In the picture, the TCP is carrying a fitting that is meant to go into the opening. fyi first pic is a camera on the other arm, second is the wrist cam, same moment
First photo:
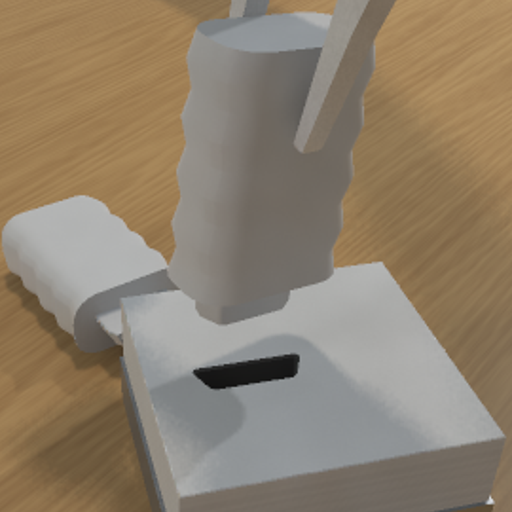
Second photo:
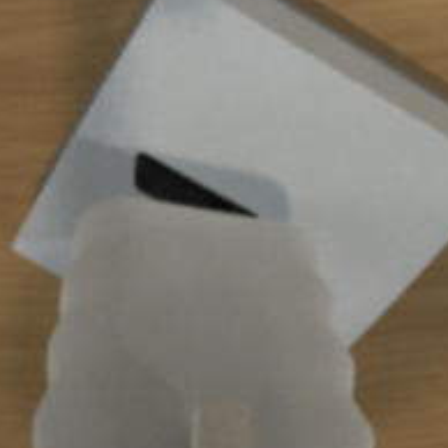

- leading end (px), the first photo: (246, 310)
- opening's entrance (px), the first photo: (250, 372)
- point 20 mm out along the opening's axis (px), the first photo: (253, 310)
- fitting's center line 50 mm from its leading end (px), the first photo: (273, 123)
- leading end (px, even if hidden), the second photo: (196, 224)
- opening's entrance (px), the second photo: (190, 199)
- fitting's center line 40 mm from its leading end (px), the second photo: (201, 390)
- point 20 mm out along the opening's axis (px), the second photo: (178, 257)
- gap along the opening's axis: 15.7 mm
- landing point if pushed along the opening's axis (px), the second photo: (204, 180)
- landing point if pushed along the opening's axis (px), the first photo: (244, 358)
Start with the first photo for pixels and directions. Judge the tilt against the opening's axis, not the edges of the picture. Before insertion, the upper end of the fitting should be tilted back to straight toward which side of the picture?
Left
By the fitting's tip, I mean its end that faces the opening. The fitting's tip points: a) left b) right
a
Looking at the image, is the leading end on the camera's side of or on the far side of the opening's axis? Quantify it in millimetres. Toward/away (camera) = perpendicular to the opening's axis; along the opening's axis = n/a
far side, 5.3 mm
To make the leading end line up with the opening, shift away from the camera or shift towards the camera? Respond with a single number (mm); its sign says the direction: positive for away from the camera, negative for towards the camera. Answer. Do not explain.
-5.3
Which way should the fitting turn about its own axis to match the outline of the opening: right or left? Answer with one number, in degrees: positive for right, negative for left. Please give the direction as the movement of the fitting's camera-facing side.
-18
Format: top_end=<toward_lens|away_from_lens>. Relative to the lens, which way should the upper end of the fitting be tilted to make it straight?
top_end=toward_lens
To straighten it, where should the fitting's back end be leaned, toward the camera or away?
It should be leaned toward the camera.
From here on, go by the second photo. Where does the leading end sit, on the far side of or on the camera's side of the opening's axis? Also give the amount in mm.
camera's side, 5.2 mm
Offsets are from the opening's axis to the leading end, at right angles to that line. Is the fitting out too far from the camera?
No
